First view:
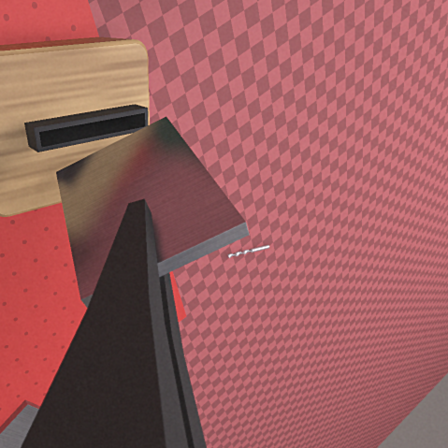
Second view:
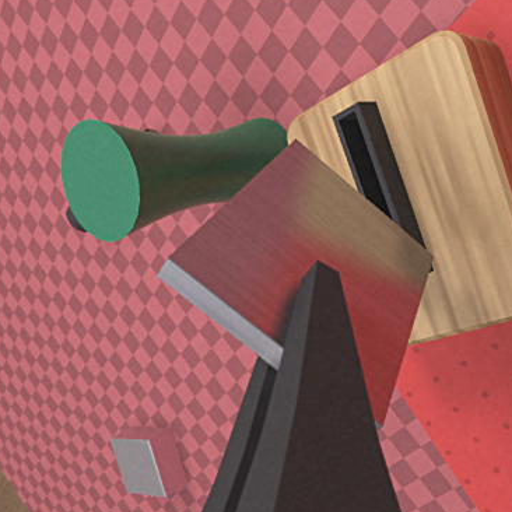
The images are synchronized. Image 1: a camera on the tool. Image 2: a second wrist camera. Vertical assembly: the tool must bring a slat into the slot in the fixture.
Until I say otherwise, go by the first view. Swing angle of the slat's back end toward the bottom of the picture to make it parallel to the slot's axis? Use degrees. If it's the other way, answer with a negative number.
-17
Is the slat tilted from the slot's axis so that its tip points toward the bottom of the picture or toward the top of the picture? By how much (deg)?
up, 17°
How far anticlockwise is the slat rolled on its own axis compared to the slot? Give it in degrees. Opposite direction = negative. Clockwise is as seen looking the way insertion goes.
23
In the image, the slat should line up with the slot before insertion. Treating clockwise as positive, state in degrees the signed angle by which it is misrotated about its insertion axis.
-23°
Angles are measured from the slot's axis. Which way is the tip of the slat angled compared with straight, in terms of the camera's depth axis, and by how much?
Away from the camera, 11°
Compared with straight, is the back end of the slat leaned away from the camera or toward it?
Toward the camera
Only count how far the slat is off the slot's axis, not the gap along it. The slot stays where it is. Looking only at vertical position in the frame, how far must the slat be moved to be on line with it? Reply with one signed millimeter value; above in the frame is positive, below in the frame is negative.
+6 mm
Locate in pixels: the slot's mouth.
[96, 129]
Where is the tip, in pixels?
[112, 149]
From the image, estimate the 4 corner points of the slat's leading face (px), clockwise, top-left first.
[55, 171], [166, 116], [170, 127], [61, 181]
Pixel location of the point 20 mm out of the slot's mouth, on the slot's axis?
[114, 137]
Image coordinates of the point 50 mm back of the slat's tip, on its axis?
[137, 204]
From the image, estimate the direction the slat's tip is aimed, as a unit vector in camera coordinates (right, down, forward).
[-0.24, -0.65, 0.72]
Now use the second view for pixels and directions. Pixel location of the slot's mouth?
[375, 197]
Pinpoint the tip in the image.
[360, 205]
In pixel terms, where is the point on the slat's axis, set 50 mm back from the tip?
[319, 272]
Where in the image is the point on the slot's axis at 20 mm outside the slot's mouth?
[347, 204]
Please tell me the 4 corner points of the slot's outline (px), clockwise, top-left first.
[338, 120], [354, 110], [411, 274], [394, 280]
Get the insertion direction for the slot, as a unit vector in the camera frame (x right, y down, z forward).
[0.57, -0.32, 0.76]
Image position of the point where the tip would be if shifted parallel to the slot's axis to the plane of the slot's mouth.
[389, 197]
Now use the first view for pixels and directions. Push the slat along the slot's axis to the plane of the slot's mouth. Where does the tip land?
[93, 140]
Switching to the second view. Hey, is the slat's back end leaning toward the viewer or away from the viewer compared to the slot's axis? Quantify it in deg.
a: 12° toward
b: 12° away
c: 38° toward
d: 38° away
a
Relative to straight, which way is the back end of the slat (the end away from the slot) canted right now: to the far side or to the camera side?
Camera side
